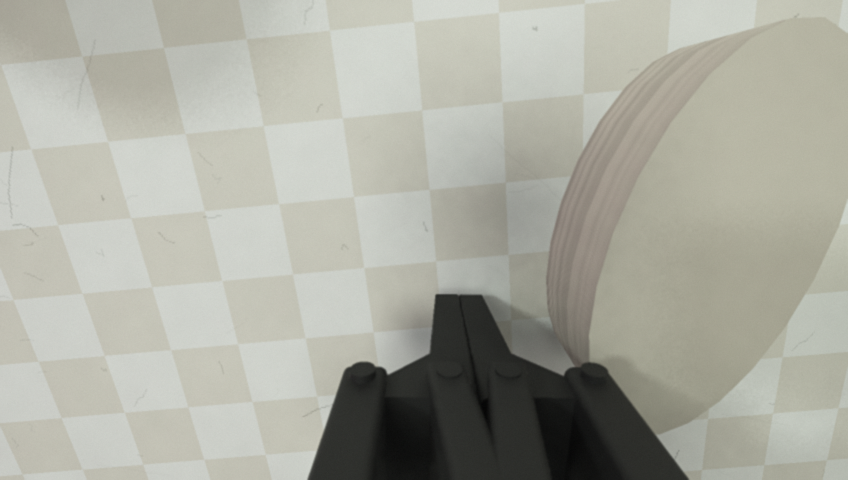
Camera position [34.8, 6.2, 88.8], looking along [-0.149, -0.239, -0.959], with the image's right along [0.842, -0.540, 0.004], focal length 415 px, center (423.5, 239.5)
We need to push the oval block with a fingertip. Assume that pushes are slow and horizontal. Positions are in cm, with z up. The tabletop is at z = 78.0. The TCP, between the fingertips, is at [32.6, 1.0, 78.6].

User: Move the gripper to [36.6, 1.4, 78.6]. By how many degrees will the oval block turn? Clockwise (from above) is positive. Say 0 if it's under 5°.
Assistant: 0

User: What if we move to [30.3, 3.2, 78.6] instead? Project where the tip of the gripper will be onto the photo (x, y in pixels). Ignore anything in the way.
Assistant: [343, 308]

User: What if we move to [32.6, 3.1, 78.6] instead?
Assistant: [414, 267]

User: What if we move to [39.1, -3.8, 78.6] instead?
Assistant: [745, 344]
